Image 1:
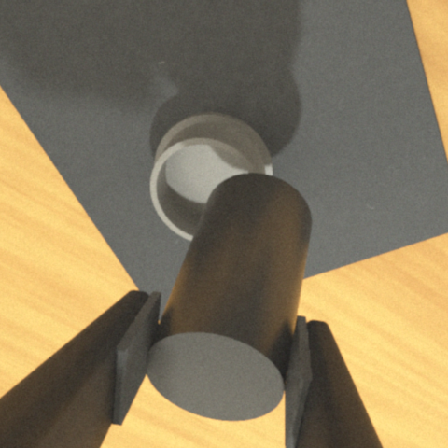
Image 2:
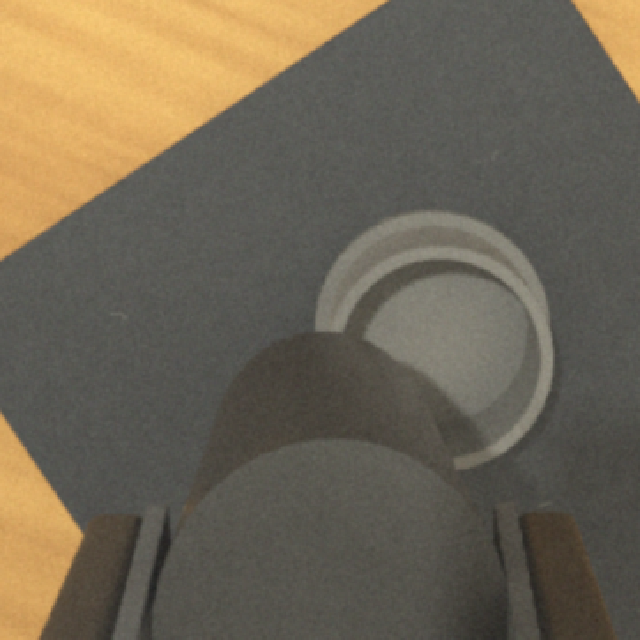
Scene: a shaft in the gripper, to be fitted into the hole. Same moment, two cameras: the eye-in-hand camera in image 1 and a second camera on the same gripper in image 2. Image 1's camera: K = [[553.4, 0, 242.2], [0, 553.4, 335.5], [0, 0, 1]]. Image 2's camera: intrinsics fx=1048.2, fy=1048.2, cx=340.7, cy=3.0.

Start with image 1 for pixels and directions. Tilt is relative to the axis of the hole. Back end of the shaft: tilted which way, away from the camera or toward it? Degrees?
Away from the camera, 10°

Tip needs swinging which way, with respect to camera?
Away from the camera.

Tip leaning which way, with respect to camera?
Toward the camera.

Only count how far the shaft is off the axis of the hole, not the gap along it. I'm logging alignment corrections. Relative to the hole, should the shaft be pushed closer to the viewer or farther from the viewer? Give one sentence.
It should be pushed farther from the viewer.

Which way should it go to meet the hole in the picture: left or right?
Left
